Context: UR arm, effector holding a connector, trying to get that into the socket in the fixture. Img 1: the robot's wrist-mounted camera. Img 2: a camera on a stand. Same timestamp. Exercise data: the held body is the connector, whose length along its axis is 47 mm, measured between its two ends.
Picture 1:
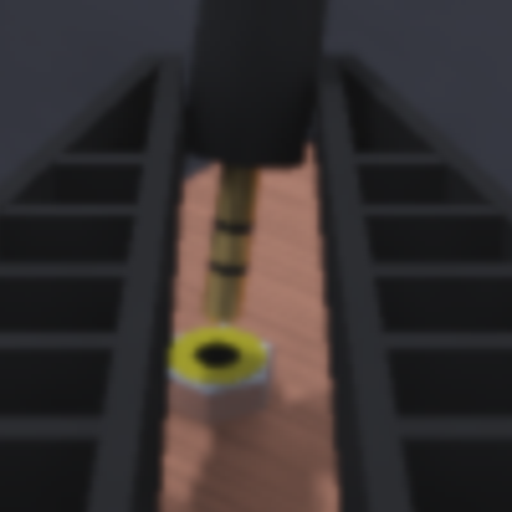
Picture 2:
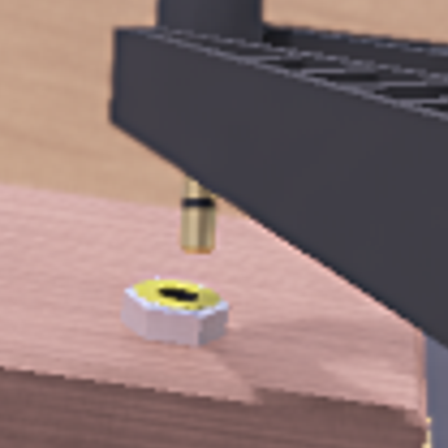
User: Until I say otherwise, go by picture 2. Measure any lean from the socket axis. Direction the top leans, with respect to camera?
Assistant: Away from the camera.

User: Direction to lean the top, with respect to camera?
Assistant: Toward the camera.

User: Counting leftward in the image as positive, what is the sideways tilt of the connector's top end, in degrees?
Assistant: 5°

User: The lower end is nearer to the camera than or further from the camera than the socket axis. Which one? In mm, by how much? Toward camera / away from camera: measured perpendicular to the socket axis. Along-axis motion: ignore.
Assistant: nearer, 1 mm

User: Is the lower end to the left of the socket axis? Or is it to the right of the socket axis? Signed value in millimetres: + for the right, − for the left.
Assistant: 1

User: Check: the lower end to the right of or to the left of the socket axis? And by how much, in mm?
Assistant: right, 1 mm

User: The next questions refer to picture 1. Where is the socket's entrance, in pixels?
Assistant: (217, 355)

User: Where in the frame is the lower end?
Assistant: (220, 319)

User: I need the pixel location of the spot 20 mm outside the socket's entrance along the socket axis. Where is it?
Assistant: (215, 149)

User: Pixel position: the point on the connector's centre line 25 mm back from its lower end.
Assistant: (260, 23)

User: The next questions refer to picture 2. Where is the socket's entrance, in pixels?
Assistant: (177, 294)

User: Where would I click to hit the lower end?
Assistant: (196, 253)

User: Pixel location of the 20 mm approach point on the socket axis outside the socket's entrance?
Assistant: (206, 94)

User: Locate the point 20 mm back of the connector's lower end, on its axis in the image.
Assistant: (208, 44)

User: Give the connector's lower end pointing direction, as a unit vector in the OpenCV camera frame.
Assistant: [-0.06, 1.00, 0.00]

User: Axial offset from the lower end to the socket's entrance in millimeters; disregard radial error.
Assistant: 5 mm

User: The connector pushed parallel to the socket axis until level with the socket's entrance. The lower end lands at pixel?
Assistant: (190, 299)

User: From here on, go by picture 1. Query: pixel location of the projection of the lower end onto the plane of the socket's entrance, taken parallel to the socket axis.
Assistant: (221, 366)

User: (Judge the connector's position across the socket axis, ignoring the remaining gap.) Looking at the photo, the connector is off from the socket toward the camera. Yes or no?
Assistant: Yes

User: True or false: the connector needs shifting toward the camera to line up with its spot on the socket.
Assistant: False
